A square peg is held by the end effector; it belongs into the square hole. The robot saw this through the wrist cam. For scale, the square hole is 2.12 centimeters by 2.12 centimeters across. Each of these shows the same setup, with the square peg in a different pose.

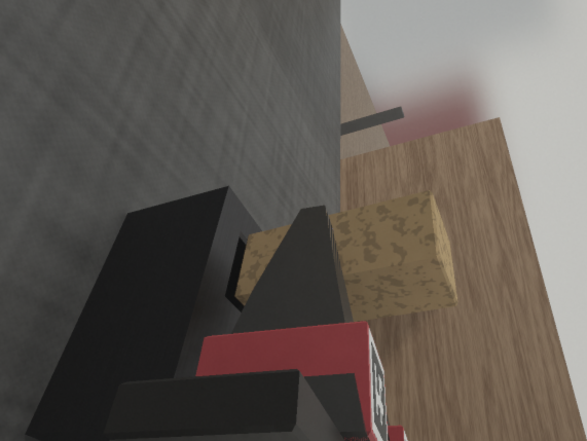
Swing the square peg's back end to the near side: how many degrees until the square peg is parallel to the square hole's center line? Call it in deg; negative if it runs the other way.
-1
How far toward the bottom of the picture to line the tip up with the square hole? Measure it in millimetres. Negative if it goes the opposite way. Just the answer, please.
-0.6
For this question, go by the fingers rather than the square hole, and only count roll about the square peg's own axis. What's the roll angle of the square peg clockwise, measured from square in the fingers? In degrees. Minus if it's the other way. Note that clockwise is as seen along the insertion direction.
0
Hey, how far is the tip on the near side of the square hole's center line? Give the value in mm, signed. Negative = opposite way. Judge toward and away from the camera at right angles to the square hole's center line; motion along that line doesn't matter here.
10.6
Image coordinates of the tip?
(259, 285)
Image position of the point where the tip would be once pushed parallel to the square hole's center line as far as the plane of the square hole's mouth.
(234, 289)

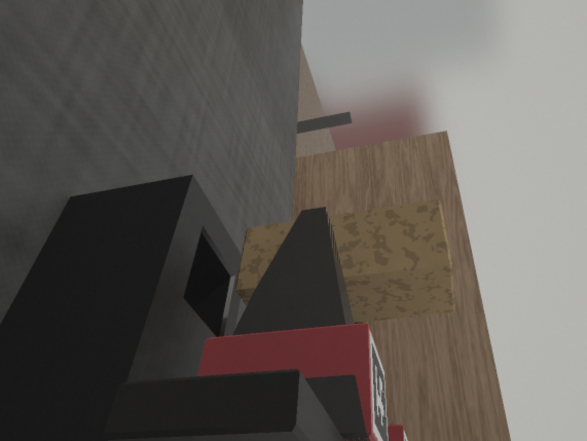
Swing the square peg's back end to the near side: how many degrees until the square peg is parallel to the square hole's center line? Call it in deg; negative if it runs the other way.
0
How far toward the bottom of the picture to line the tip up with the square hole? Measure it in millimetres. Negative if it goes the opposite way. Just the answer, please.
0.0
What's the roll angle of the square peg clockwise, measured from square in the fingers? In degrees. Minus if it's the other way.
0
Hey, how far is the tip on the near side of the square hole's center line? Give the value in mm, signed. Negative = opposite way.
0.0
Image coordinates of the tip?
(253, 280)
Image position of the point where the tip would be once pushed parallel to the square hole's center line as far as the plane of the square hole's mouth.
(212, 285)

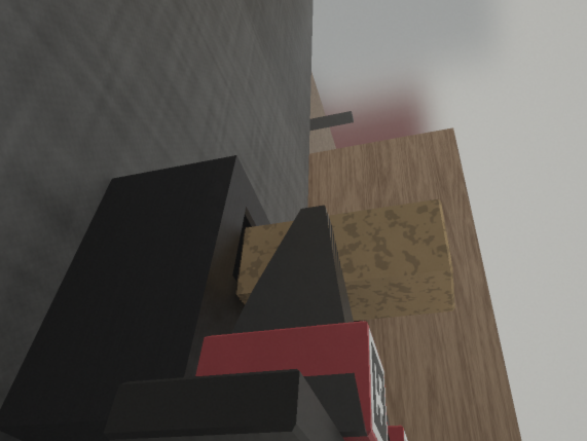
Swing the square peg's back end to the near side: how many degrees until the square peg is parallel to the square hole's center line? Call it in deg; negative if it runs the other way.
0
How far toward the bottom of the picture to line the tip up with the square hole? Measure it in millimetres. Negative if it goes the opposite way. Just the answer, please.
-3.6
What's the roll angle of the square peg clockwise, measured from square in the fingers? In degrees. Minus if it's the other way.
-5
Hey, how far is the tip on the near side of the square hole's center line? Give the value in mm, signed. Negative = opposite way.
3.1
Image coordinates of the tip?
(253, 279)
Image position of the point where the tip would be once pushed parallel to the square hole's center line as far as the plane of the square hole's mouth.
(253, 279)
